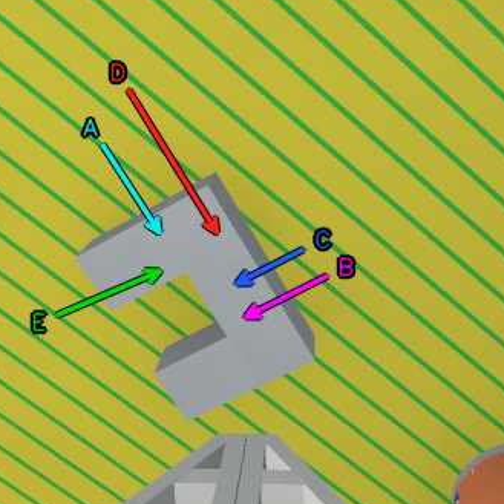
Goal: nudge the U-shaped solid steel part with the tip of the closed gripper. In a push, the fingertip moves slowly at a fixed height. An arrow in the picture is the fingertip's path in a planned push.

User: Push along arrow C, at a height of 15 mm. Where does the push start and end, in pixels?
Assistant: From (302, 249) to (237, 283)

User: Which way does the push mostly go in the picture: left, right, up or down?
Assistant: left

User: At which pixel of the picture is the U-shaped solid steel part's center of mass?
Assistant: (208, 294)

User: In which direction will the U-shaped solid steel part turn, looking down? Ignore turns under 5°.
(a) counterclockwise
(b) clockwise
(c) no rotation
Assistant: c
